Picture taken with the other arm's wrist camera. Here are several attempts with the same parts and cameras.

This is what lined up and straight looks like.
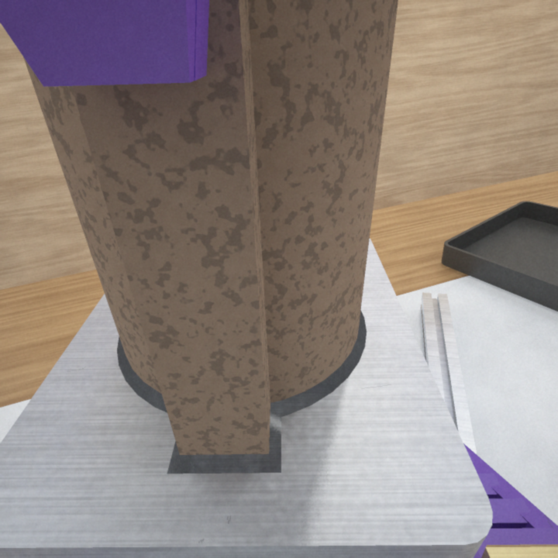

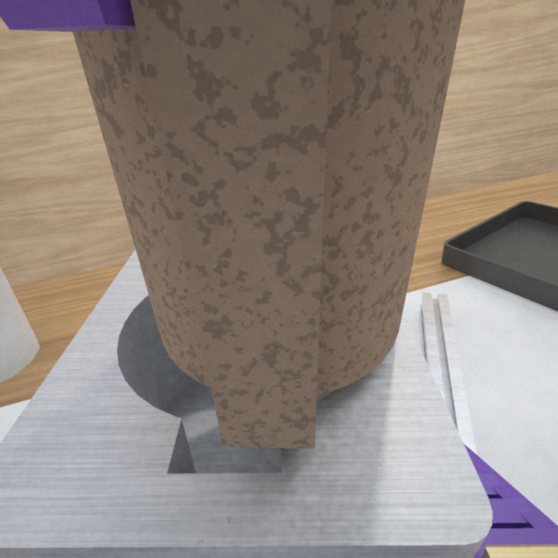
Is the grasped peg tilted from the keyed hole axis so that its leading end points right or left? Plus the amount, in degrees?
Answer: Right, 1 degree

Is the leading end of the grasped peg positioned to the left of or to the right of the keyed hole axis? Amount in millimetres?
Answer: Right, 6 mm

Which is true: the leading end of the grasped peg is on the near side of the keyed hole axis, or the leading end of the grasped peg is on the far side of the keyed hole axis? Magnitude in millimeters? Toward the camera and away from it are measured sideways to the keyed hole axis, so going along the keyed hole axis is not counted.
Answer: Near side, 1 mm

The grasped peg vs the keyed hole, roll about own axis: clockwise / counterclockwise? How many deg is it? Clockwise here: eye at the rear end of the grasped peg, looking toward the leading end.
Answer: Clockwise, 3 degrees
